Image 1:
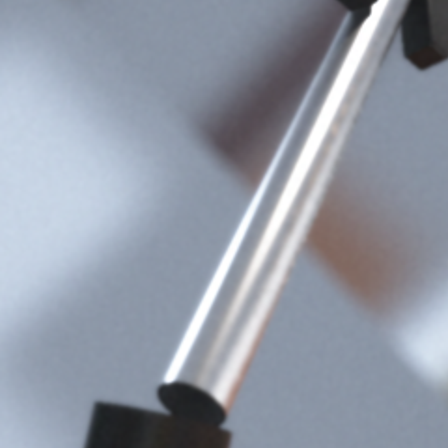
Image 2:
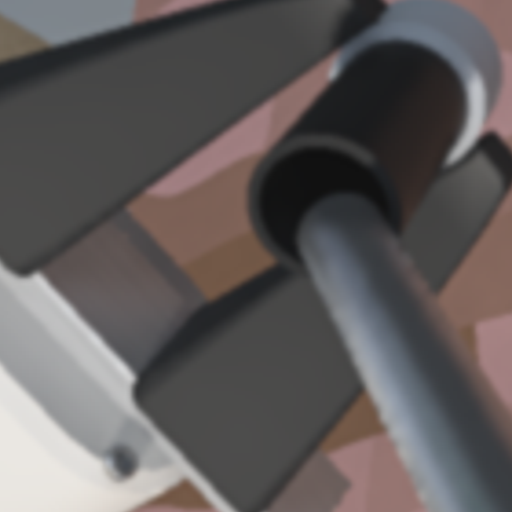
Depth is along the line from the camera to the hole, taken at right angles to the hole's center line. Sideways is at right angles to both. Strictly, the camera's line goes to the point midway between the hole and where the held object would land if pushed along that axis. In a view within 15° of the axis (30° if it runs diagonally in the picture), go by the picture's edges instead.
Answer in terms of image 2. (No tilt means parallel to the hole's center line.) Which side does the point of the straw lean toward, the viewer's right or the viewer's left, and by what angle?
The viewer's left, 19°
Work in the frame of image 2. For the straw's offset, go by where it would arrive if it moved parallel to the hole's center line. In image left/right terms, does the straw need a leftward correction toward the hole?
Yes
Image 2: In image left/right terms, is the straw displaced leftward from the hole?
No
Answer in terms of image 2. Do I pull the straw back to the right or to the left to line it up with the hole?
left
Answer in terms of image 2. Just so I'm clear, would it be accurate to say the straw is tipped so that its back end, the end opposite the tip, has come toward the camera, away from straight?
Yes
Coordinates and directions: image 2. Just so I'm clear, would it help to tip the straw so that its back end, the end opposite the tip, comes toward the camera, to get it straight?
No
